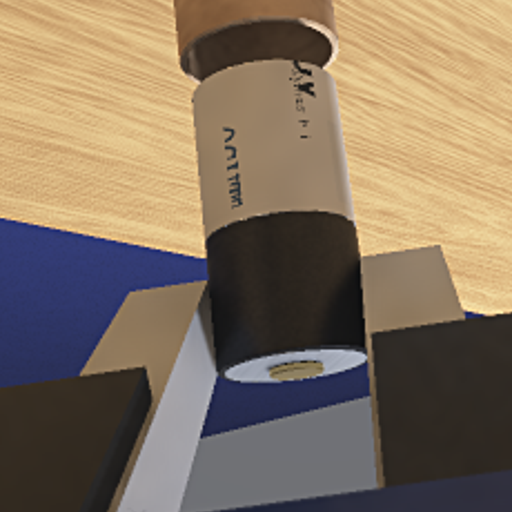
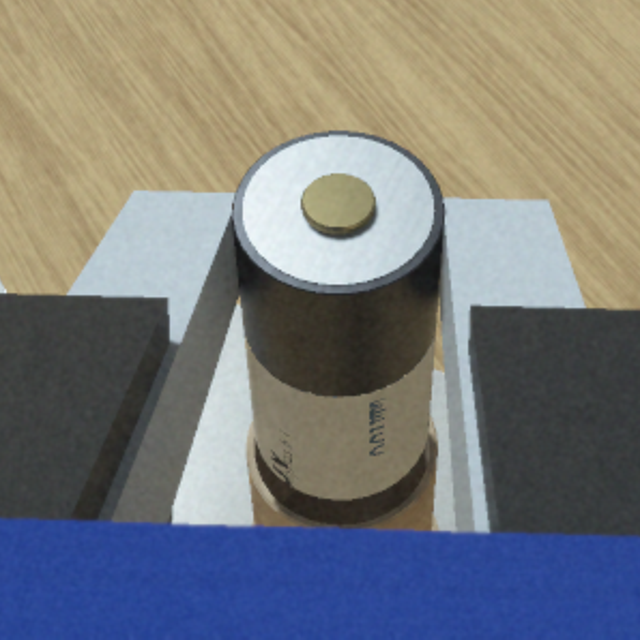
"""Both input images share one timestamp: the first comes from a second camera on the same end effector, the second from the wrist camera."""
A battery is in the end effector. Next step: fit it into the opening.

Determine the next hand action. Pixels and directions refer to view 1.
It's lined up and straight, so guide it straight in.
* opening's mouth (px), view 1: (260, 58)
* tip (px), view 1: (264, 92)
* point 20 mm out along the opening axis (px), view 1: (272, 159)
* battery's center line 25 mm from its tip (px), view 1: (279, 223)
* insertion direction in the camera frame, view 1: [-0.13, -0.93, 0.33]
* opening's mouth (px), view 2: (342, 443)
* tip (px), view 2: (341, 420)
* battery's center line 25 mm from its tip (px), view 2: (340, 324)
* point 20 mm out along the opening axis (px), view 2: (340, 370)
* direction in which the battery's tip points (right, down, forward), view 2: [-0.01, 0.69, 0.73]
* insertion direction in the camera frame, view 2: [0.00, 0.69, 0.72]
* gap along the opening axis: 7 mm
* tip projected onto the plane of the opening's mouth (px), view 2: (342, 444)
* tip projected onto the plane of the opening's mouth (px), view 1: (259, 57)
